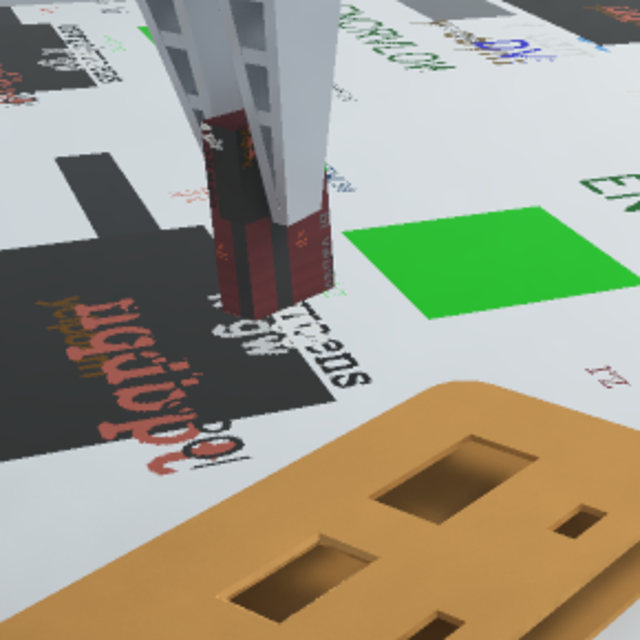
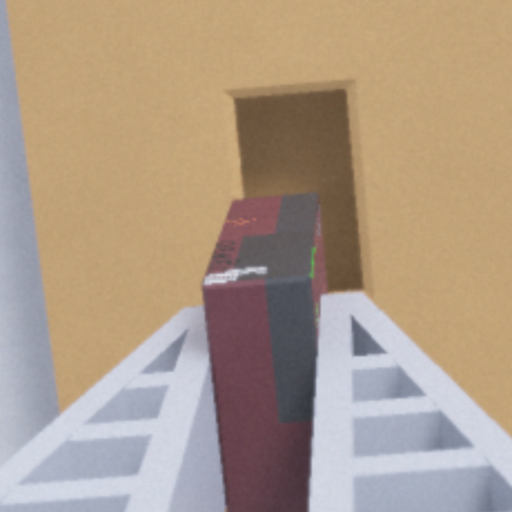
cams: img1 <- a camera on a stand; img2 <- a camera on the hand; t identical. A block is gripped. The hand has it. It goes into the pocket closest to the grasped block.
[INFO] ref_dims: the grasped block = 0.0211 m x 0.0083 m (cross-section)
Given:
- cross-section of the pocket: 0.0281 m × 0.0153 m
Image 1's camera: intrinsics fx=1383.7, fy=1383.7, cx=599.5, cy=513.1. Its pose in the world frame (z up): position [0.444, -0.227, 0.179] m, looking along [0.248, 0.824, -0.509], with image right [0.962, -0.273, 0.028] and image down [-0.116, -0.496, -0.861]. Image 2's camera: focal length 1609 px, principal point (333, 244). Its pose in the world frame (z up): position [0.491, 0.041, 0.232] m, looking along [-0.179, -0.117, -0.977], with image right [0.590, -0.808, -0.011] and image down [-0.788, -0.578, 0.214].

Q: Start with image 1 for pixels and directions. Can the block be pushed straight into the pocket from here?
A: Yes. It's lined up and straight, so slide it straight in.

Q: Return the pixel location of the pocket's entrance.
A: (299, 576)

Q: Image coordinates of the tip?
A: (279, 300)

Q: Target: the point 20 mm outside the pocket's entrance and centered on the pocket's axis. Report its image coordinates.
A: (291, 493)

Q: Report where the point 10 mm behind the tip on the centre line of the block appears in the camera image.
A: (275, 249)

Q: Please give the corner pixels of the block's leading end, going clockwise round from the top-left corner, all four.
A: (222, 312), (302, 278), (335, 288), (255, 323)

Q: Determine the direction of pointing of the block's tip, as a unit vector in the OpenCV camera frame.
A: [-0.03, 0.86, 0.51]

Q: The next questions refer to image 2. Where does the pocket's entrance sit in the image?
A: (299, 197)

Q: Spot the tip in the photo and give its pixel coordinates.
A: (286, 300)

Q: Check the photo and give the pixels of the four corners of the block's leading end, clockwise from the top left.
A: (232, 198), (318, 191), (337, 400), (254, 407)

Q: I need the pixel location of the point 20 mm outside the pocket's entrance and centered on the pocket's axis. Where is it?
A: (293, 227)

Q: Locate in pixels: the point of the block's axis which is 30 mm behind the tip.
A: (272, 394)

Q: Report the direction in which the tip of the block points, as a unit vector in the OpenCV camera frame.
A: [0.01, -0.21, 0.98]

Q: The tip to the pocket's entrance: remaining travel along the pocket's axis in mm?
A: 62 mm

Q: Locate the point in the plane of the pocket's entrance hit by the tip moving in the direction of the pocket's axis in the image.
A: (304, 188)

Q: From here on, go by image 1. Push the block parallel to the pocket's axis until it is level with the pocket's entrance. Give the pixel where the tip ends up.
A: (306, 575)
